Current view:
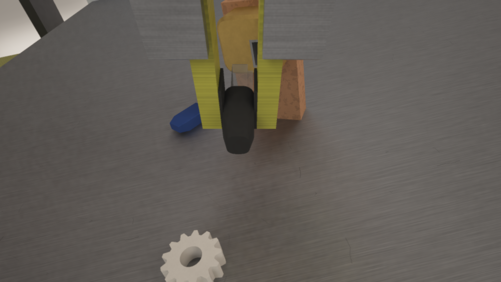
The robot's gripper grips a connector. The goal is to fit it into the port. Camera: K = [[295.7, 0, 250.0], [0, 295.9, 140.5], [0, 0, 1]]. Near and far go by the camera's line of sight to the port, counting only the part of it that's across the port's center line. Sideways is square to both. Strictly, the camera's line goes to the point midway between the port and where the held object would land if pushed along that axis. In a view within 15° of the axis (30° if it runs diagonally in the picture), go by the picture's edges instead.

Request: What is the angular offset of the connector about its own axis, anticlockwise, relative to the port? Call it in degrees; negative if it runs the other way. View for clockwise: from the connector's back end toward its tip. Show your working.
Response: Across its tip, its midline runs from x=230, y=74 to x=250, y=74
Matched to the port, that would run from x=230, y=76 to x=250, y=73
So it's rolled about 12° clockwise
Final answer: -12
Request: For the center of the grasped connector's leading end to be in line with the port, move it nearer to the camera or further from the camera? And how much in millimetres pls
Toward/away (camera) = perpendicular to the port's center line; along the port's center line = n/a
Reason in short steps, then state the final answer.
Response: Tip at x=240, y=74, port at x=260, y=53
Gap along the axis ≈ 24.7 mm
Pushed straight in, it lands at x=259, y=52
Its miss has a component of 0.4 px nearer to the camera
Scale that way ≈ 1.78 px/mm
Offset = 0.4 / 1.78 = 0.2 mm
Final answer: 0.2 mm further
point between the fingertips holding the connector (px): x=239, y=117
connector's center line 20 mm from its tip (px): x=239, y=107
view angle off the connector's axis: 39 degrees
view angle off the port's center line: 30 degrees
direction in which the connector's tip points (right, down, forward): [0.00, -0.78, 0.62]
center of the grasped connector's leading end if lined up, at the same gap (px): x=241, y=76
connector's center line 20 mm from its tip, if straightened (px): x=220, y=97
